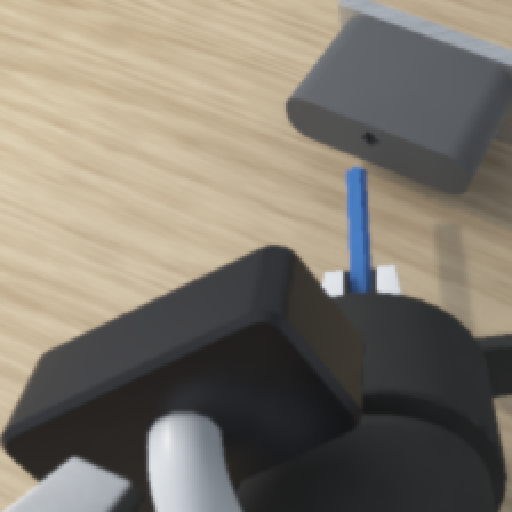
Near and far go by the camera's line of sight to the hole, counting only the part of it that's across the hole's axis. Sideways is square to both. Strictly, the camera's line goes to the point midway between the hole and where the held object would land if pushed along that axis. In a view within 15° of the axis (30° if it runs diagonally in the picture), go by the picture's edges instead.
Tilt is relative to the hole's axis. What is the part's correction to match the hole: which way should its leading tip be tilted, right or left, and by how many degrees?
Right, 29 degrees
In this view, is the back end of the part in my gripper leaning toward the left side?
No
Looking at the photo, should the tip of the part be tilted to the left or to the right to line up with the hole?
To the right.
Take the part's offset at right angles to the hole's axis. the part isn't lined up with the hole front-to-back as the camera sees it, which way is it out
back, away from the camera
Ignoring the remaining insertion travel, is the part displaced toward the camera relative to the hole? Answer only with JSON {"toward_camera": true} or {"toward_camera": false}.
{"toward_camera": false}
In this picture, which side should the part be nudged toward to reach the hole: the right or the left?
It should be nudged toward the left.
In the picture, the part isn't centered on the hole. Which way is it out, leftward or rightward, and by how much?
Rightward, 2.1 mm
